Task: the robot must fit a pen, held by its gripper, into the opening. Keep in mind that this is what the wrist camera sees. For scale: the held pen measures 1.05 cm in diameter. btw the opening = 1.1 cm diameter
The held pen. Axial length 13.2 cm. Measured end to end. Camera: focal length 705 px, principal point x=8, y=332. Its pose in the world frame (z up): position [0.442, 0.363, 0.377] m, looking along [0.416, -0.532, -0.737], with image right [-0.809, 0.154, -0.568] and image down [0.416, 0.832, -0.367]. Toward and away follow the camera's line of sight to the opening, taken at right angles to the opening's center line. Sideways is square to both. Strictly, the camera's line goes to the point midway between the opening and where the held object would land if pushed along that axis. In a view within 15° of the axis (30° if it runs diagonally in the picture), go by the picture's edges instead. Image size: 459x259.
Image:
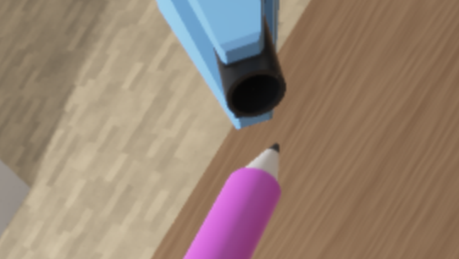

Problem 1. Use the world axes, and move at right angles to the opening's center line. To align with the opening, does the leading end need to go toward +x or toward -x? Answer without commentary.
+x
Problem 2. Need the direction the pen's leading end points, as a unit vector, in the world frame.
[-0.47, -0.79, -0.40]
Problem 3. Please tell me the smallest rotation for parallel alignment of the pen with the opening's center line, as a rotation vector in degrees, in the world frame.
[-18, 0, 21]
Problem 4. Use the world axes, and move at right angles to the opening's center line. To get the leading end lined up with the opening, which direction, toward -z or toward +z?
-z
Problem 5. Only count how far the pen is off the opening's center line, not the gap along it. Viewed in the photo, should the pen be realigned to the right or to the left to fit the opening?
Left
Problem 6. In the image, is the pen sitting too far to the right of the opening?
Yes
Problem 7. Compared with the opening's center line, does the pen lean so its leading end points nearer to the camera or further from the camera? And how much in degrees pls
Further, 16 degrees
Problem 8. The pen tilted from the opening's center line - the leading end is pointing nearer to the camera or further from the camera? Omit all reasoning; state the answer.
Further
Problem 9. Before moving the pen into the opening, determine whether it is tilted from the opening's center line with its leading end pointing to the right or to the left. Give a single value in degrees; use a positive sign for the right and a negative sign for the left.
23
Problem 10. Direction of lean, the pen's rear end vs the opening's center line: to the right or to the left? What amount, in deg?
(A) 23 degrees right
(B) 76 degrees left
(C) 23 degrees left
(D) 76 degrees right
C
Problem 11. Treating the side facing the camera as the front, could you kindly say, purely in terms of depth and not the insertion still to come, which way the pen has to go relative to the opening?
Toward the back
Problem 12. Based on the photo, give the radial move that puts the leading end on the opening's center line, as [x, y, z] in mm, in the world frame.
[2.2, 0.3, -5.6]
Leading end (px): x=276, y=145
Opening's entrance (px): x=255, y=94
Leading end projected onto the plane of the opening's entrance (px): x=256, y=72
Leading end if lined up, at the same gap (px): x=274, y=166
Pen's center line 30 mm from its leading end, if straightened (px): x=307, y=257
